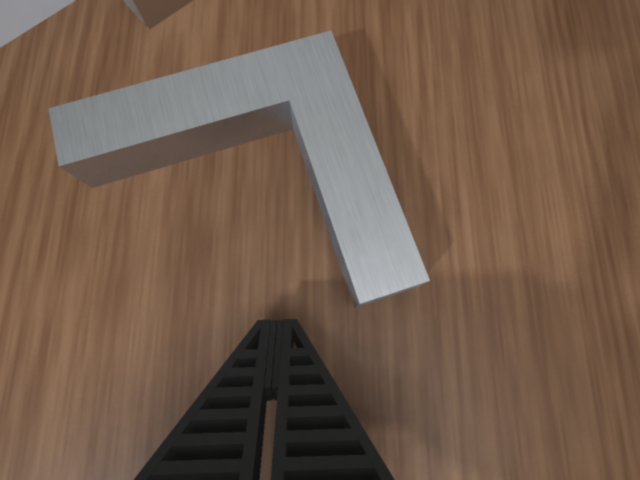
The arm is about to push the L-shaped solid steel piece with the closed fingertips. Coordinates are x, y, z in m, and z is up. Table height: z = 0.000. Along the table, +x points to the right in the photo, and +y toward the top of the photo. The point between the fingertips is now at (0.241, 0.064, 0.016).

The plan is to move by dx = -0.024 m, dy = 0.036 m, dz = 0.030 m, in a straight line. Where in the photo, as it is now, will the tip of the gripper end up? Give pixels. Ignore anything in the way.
(189, 199)

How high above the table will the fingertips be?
0.045 m

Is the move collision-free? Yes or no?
Yes

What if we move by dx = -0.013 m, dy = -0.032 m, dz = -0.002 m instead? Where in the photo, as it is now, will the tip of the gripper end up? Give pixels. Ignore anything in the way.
(237, 424)
